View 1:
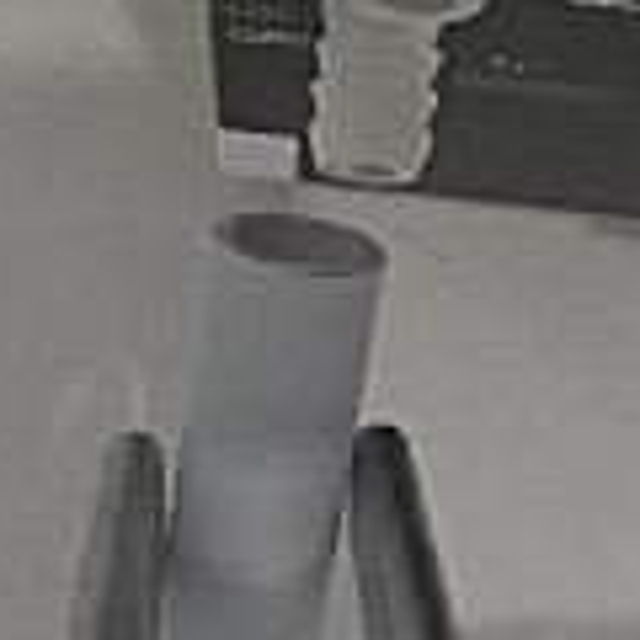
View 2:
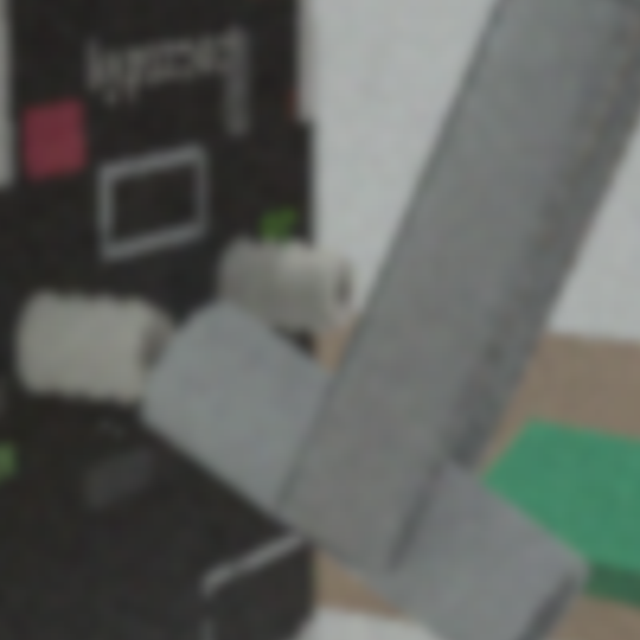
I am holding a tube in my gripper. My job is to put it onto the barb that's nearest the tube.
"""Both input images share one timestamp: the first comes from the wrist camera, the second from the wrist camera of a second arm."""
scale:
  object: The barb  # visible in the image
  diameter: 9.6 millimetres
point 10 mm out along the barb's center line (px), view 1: (351, 303)

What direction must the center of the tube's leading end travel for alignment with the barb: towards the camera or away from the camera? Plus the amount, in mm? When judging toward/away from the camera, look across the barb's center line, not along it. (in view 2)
away, 5 mm

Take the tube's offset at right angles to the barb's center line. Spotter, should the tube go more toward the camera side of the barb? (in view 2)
No
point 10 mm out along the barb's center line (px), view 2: (251, 362)
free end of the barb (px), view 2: (157, 353)
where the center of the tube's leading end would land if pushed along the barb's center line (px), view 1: (306, 164)

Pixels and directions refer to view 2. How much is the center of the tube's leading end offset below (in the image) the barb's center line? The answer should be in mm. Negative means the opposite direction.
0
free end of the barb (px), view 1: (365, 172)

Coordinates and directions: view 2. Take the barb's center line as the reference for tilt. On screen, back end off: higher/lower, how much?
Lower, 28°

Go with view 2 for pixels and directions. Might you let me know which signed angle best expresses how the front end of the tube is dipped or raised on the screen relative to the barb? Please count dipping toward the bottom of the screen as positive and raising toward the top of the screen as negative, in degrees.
-28°
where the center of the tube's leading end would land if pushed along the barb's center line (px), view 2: (133, 355)
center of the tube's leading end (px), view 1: (297, 240)
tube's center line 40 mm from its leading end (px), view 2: (530, 614)
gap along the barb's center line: 6 mm
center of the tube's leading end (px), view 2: (188, 361)

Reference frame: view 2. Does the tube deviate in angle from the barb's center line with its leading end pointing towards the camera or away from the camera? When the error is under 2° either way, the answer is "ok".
towards
